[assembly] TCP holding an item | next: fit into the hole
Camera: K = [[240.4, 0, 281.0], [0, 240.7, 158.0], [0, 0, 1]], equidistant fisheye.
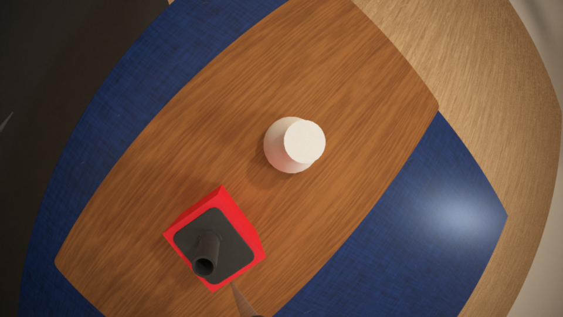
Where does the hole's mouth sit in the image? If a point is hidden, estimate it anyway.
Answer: [203, 267]
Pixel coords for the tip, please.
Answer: [231, 282]
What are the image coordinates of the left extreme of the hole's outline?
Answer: [194, 265]
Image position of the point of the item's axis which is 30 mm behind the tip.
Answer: [244, 307]
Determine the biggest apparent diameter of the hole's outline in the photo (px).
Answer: 20 px
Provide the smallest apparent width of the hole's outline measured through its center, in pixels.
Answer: 17 px
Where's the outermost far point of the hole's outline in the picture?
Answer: [203, 275]
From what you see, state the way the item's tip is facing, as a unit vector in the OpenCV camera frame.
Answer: [-0.41, 0.02, 0.91]
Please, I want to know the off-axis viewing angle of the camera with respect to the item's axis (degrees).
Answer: 30°
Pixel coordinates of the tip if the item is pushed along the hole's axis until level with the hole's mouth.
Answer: [231, 278]
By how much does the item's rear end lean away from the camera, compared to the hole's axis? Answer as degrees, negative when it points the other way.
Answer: -3
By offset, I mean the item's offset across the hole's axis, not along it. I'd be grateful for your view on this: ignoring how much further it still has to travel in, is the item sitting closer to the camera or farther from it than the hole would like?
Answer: farther
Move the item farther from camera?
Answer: No
